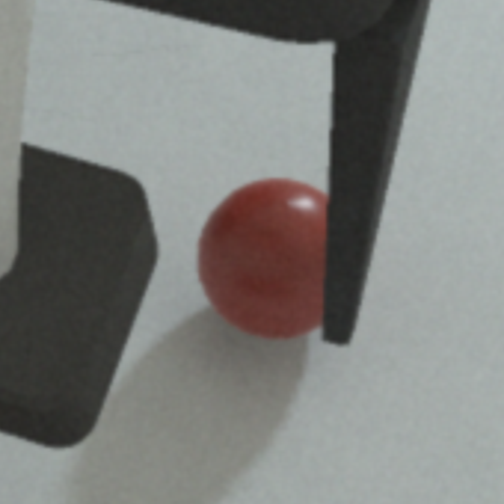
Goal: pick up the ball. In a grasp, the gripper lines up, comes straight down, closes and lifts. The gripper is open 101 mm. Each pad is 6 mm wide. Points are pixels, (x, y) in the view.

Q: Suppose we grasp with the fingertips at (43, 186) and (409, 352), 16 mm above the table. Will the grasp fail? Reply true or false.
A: false
